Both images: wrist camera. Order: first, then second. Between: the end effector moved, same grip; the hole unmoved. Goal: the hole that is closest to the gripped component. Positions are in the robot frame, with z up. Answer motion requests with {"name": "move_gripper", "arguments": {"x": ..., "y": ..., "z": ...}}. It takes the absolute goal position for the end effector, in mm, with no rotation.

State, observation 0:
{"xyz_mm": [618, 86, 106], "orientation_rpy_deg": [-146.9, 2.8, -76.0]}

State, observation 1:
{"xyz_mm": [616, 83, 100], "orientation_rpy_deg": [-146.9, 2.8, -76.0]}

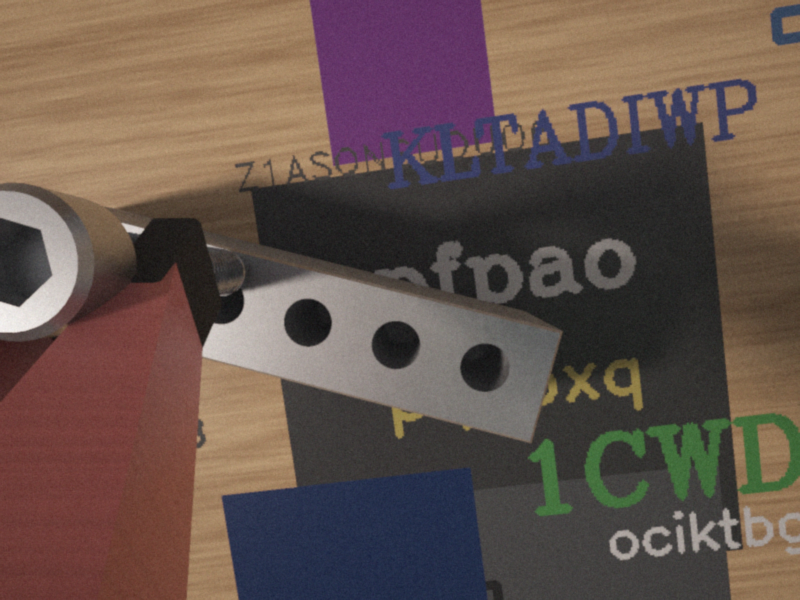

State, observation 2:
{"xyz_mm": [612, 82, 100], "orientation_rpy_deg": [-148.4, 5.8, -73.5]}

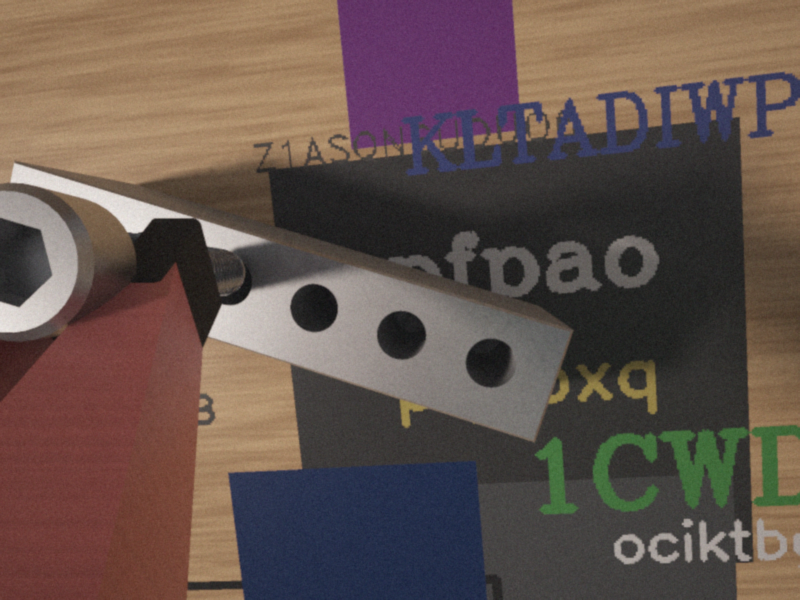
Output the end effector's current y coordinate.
82 mm

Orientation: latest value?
[-148.4, 5.8, -73.5]

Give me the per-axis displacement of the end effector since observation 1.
[-4, -1, 0]

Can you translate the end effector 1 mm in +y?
{"name": "move_gripper", "arguments": {"x": 612, "y": 83, "z": 100}}
